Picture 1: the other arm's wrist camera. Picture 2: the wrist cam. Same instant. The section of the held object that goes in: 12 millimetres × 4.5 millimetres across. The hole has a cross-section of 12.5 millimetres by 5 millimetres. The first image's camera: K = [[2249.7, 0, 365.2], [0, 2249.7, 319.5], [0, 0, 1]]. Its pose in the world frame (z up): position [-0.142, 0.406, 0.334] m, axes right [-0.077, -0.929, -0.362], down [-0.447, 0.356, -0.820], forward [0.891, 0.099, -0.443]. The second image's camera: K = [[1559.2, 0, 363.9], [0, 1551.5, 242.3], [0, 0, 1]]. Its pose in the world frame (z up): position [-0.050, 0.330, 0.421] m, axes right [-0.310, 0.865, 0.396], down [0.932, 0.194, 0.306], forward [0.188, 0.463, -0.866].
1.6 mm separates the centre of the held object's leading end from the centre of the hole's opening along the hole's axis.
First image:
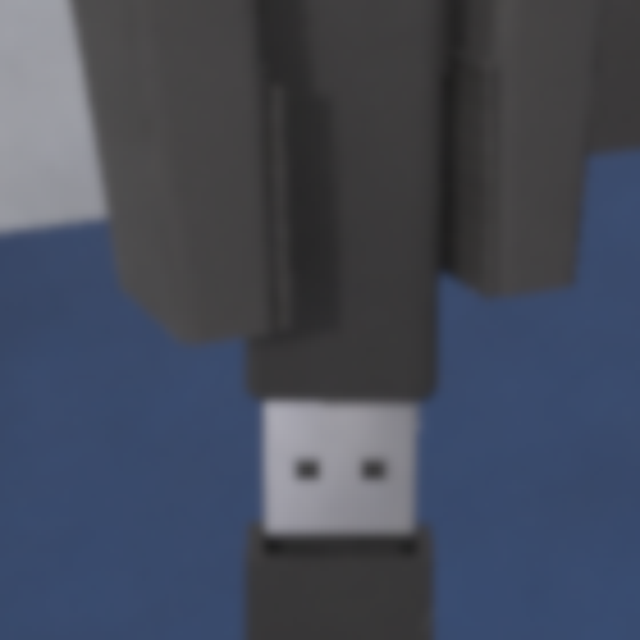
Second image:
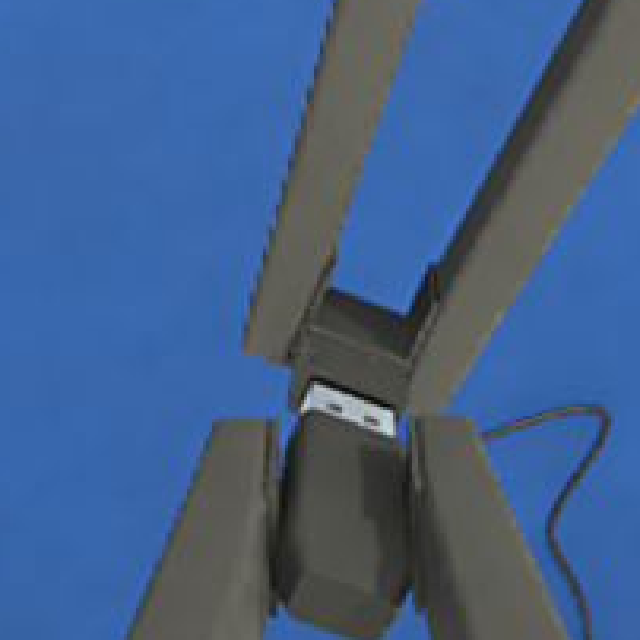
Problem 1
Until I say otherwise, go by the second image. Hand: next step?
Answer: It's lined up and straight, so guide it straight in.
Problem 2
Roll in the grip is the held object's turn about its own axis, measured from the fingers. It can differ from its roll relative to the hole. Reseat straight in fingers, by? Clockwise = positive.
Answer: -22.7°
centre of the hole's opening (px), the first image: [340, 541]
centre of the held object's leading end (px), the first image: [340, 523]
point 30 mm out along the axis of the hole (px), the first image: [342, 184]
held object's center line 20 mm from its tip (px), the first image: [341, 288]
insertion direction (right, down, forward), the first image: [-0.01, 0.94, 0.33]
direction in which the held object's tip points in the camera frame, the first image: [-0.01, 0.94, 0.33]
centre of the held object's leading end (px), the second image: [347, 410]
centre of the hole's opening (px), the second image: [347, 405]
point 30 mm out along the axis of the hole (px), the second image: [343, 511]
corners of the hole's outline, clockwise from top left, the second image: [312, 374], [396, 406], [382, 436], [298, 405]
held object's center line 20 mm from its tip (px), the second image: [345, 478]
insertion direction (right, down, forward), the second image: [0.00, -0.33, 0.94]
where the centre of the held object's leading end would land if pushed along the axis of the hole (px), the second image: [347, 405]
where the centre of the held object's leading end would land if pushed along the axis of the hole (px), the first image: [340, 542]
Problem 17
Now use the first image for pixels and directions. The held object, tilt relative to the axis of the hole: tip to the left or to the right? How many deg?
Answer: 0.0 deg
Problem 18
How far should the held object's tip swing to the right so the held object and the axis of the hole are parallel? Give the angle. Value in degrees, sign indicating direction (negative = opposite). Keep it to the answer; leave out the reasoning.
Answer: 0.0
